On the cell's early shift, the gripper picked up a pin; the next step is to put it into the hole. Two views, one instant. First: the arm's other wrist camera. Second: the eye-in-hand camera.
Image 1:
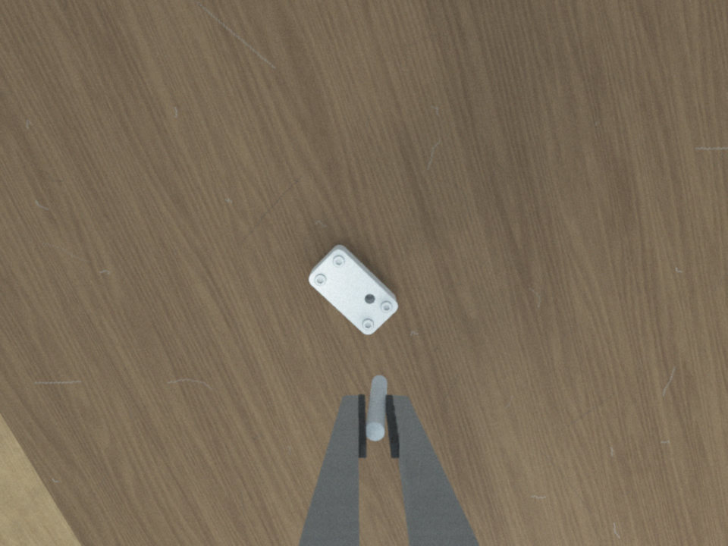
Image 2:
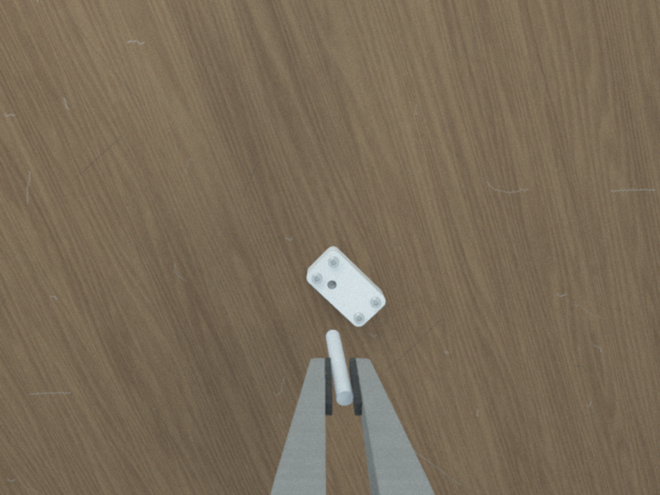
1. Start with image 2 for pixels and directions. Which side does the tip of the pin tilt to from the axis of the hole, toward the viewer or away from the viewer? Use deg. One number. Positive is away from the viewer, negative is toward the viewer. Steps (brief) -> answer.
Tip at [332, 336]
30 mm back along its center line: [342, 383]
If it were straight, that would be at [334, 375]
The difference has a component of 9.3 px away from the viewer
At about 2.83 px/mm, that's 9.3 / 2.83 = 3.3 mm
Its back end leans asin(3.3 / 30) = 6° that way, so its tip points toward the viewer
Answer: -6
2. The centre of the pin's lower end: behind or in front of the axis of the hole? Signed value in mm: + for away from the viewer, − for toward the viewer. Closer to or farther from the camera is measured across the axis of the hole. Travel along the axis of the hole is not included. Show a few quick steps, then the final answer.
Image 2: tip at [332, 336], hole at [331, 284]
Image 1: tip at [379, 382], hole at [369, 298]
Let g be the gap along the axis, d the offset away from image 2's camera, and s the offset to the right in image 2
s ≈ -0.9 mm
In image 2 it looks 19.8 mm out along the axis: 0.3 g + 0.95 d + 0.01 s = 19.8
In image 1 it looks 29.8 mm out along the axis: 0.29 g - 0.96 d - 0.03 s = 29.8
Solving: g = 83.9 mm, d = -5.7 mm
Answer: -5.7
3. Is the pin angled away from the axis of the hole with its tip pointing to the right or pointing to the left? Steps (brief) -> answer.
Tip at [332, 336]
30 mm back along its center line: [342, 383]
If it were straight, that would be at [334, 375]
The difference has a component of 7.1 px to the right
At about 3.12 px/mm, that's 7.1 / 3.12 = 2.3 mm
Its back end leans asin(2.3 / 30) = 4° that way, so its tip points to the left
Answer: left
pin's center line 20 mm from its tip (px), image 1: [377, 405]
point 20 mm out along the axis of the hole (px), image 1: [370, 310]
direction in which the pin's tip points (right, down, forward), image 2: [-0.10, -0.32, 0.94]
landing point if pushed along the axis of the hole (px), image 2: [329, 275]
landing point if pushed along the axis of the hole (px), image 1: [372, 308]
